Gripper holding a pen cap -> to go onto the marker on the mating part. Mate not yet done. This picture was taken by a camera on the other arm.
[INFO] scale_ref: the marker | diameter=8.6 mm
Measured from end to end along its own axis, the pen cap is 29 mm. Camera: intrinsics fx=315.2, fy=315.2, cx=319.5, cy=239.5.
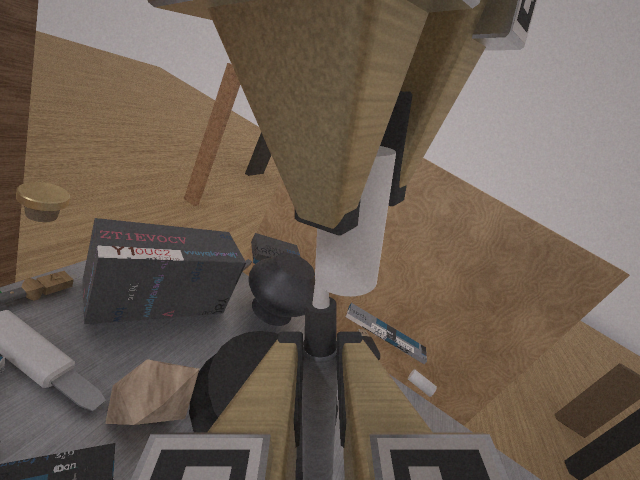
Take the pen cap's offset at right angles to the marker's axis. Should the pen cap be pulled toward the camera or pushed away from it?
pushed
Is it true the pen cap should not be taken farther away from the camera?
No
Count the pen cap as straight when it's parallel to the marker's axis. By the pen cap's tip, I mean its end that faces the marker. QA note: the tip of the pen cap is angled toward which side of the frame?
Left
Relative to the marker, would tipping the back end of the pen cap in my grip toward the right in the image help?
No
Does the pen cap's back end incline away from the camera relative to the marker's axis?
no
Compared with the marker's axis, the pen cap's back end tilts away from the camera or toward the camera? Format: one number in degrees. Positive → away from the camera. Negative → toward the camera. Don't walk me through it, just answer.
-2.1
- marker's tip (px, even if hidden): (321, 272)
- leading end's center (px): (345, 279)
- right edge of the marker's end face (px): (327, 273)
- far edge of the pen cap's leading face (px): (345, 263)
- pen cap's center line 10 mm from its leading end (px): (349, 239)
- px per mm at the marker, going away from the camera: 2.1
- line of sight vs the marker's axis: 60.7°
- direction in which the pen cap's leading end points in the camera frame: [-0.05, 0.90, 0.43]
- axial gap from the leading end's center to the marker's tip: 0.5 mm
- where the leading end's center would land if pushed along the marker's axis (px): (345, 280)
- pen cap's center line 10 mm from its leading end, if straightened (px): (347, 238)
